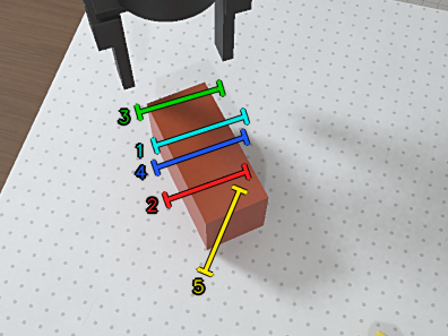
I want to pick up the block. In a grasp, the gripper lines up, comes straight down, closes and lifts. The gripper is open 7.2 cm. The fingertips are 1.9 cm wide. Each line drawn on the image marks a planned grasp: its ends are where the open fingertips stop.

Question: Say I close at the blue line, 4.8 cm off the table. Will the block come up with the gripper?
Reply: Yes.
